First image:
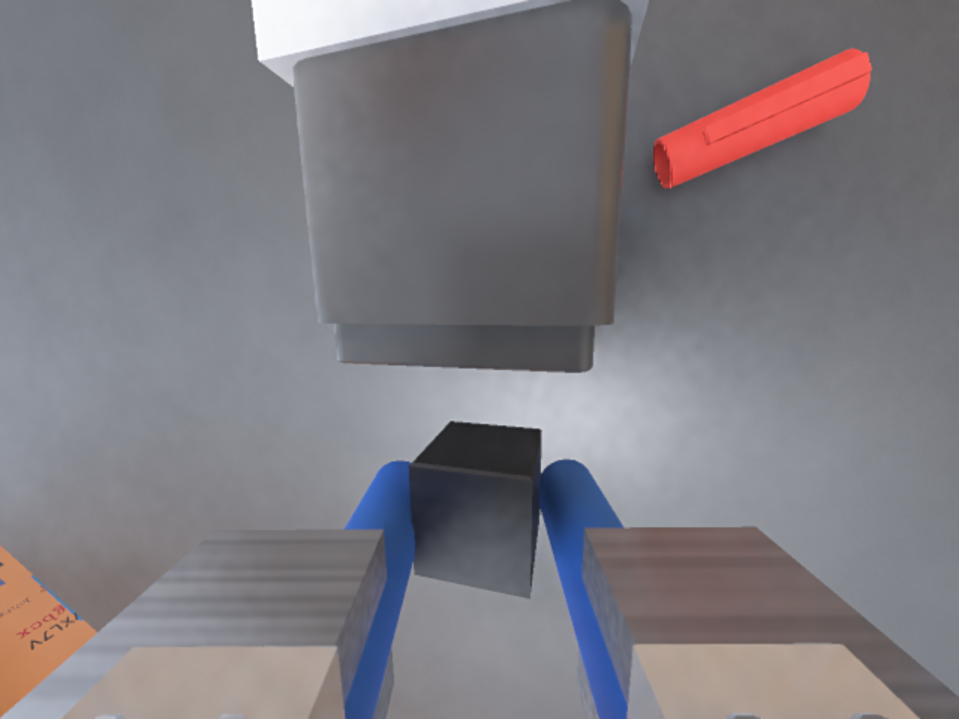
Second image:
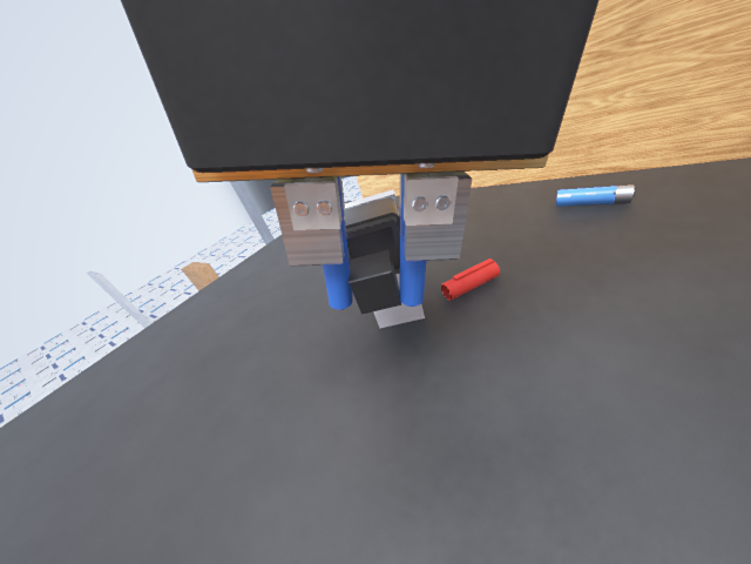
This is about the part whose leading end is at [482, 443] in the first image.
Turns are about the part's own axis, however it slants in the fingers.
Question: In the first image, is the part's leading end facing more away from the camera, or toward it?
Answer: Toward
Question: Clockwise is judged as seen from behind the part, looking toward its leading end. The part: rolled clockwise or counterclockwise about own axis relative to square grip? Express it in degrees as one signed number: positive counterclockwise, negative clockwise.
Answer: 14
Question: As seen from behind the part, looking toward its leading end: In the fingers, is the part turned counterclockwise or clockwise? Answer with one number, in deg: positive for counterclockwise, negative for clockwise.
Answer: 14
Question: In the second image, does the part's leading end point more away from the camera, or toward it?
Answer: Away
